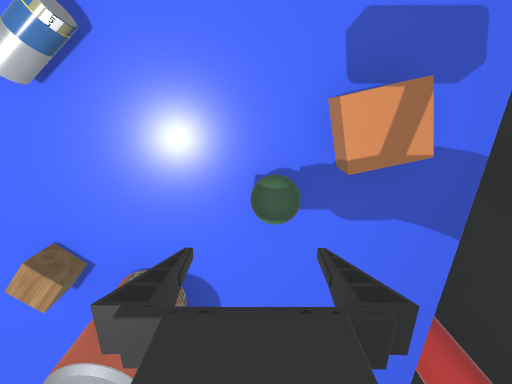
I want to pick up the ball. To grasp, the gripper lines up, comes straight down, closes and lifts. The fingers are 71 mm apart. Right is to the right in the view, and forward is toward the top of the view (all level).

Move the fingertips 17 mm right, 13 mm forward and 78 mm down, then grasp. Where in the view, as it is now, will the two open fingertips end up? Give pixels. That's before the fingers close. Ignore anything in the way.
(233, 190) and (317, 190)

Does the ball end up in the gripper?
Yes

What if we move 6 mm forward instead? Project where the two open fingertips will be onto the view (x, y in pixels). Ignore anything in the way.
(192, 243) and (317, 243)

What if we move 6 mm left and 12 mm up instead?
(177, 265) and (311, 265)

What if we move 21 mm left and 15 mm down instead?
(166, 239) and (278, 239)

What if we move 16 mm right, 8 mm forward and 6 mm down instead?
(222, 234) and (343, 235)

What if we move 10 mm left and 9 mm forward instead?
(173, 237) and (300, 238)

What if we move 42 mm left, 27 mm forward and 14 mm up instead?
(94, 219) and (240, 220)

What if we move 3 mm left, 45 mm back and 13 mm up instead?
(188, 332) and (310, 332)
